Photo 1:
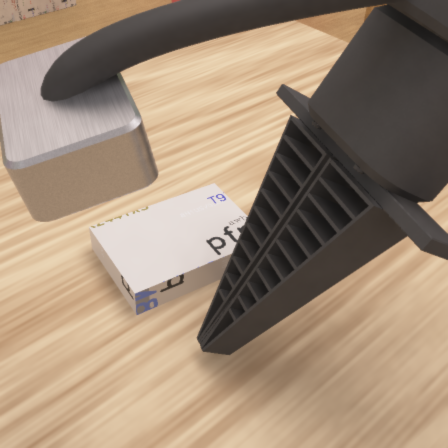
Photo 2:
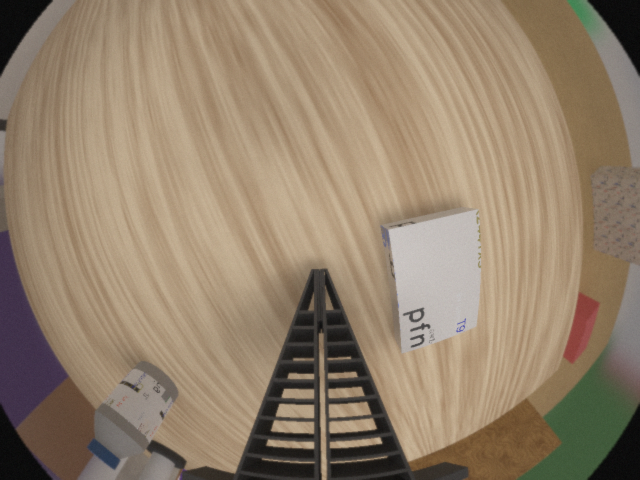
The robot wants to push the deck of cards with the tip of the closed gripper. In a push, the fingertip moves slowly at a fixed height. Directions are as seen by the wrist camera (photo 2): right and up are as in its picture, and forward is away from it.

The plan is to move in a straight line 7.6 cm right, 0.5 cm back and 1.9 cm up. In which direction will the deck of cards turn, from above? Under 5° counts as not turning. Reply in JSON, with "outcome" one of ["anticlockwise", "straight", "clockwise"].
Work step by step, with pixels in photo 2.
The push goes from (319, 277) to (442, 245).
In photo 2, it goes mostly right.
The center of mass is at (436, 282).
The push's line passes above the center of mass.
Pushing right, above the center of mass, turns it clockwise.
Answer: {"outcome": "clockwise"}

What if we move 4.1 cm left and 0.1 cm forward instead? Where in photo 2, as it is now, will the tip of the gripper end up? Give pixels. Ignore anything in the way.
(251, 276)

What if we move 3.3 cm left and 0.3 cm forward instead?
(266, 276)

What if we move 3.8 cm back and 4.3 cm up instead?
(319, 190)
